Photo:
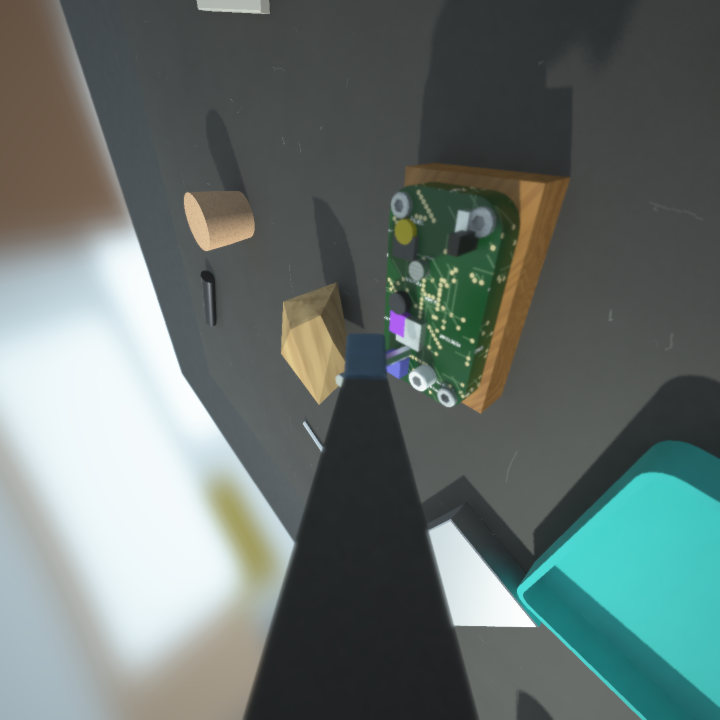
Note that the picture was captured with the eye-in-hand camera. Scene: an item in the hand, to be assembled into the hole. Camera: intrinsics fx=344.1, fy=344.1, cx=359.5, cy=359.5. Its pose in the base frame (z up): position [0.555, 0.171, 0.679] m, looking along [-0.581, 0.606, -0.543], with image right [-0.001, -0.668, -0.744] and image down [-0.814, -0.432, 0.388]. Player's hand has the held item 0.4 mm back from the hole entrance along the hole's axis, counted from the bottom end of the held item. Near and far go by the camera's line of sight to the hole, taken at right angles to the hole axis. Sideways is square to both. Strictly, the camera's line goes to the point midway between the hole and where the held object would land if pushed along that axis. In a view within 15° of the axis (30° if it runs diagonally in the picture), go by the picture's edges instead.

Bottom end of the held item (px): [407, 351]
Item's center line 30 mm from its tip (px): [340, 380]
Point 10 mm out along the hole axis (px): [396, 394]
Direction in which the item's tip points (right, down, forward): [0.70, -0.29, 0.65]
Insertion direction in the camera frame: [0.74, -0.39, 0.54]
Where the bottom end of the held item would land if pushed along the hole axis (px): [408, 350]

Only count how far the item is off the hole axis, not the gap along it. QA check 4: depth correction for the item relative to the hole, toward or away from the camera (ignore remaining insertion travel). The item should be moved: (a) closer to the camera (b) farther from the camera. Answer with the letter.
b

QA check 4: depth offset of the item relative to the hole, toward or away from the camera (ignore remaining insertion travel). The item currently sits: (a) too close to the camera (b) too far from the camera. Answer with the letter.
a

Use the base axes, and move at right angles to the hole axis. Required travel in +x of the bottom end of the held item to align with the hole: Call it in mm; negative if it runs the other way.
-10

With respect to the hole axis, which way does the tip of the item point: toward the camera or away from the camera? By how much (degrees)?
Away, 8 degrees

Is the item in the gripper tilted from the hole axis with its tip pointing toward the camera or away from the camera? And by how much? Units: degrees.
Away, 8 degrees

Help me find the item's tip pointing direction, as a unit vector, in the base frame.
[-0.14, 0.05, -0.99]

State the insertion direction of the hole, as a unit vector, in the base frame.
[0.00, 0.00, -1.00]

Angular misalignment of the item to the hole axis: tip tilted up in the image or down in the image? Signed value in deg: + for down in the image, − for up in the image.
+3

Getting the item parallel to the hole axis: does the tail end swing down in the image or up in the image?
Down

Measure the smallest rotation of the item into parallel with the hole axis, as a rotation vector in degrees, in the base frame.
[-3, -8, 0]

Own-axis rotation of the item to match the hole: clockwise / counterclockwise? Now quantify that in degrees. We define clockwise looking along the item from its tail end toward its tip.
Unclear from this view: somewhere between 11 degrees clockwise and 21 degrees counterclockwise. I'd look again from closer, or from another side.

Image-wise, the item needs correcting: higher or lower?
Lower

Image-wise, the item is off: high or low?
High
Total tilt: 9 degrees
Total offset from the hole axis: 11 mm
